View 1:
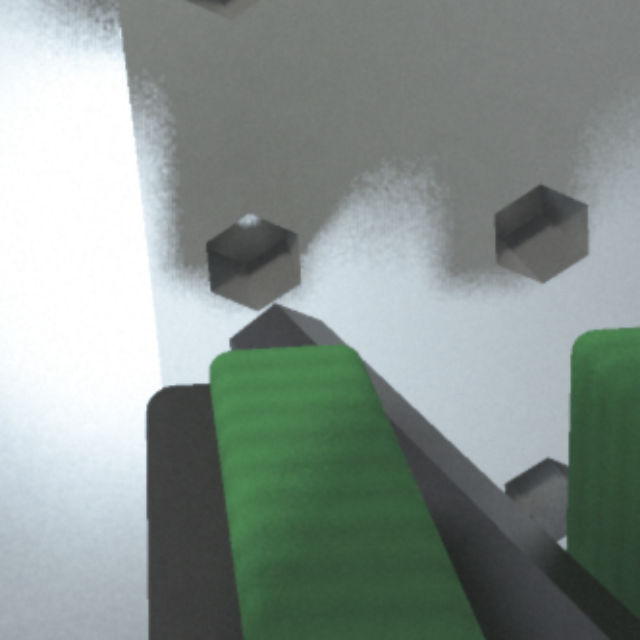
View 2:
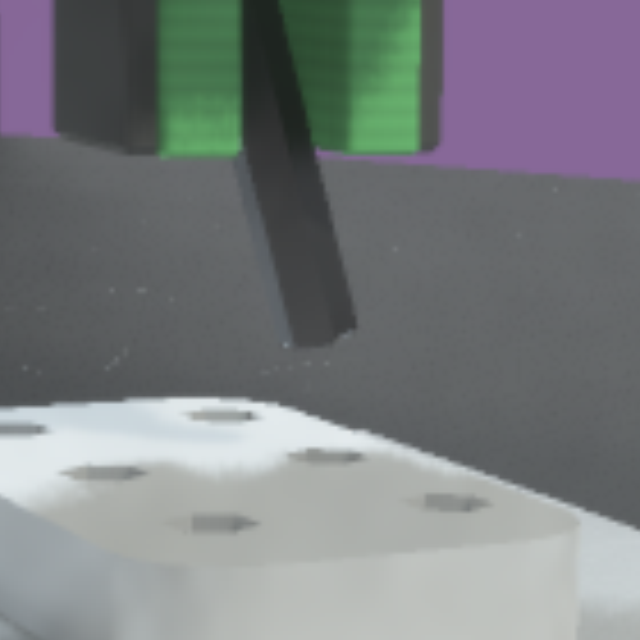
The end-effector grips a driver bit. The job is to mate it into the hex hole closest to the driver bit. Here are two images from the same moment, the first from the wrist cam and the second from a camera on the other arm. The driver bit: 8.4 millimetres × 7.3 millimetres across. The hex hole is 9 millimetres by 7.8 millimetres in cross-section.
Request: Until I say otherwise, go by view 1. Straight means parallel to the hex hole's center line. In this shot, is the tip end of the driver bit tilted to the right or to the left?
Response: It's tilted to the left.
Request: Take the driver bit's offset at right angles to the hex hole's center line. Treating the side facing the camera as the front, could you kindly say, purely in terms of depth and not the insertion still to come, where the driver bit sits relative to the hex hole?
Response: Behind it
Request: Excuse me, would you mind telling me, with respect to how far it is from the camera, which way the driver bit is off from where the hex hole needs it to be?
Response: Too far from the camera
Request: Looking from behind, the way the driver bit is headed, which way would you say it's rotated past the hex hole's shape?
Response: Clockwise.
